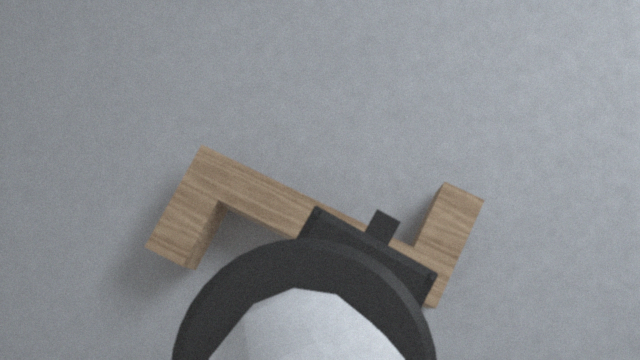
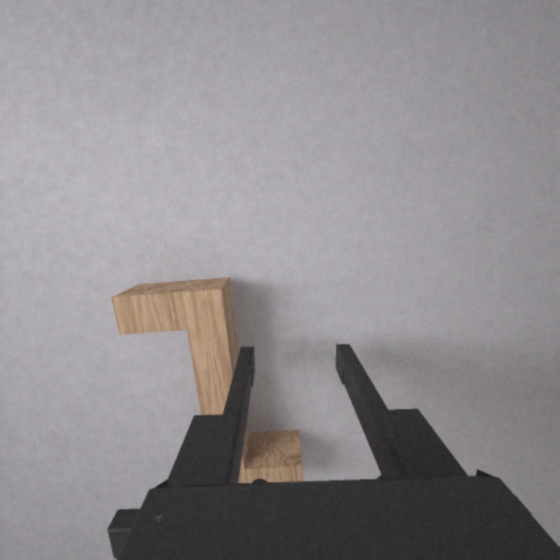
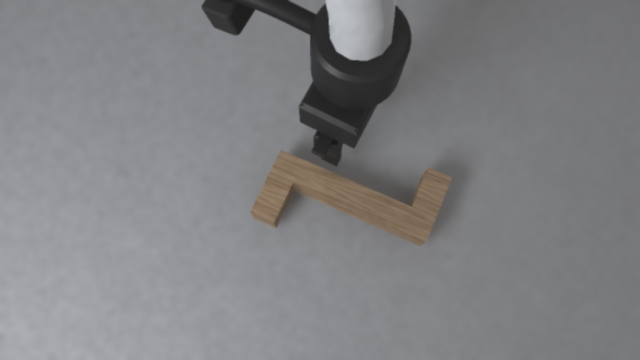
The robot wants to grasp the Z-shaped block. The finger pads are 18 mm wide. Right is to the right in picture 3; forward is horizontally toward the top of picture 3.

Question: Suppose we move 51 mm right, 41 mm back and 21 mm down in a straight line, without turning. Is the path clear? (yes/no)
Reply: no
